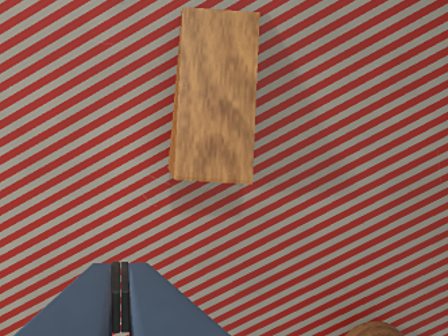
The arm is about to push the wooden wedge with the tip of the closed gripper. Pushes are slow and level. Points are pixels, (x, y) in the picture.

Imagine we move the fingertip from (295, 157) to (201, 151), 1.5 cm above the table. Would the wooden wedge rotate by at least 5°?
Yes.

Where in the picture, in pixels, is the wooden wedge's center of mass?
(212, 117)

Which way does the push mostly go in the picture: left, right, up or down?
left
